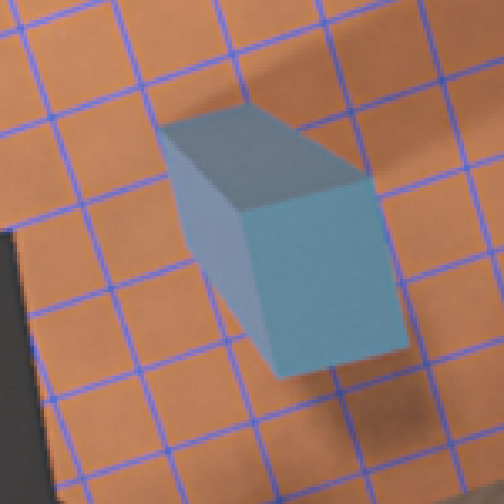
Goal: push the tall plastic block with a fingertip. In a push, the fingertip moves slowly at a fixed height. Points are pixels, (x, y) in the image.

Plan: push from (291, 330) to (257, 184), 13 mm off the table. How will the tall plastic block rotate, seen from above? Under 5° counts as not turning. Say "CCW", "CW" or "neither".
CCW
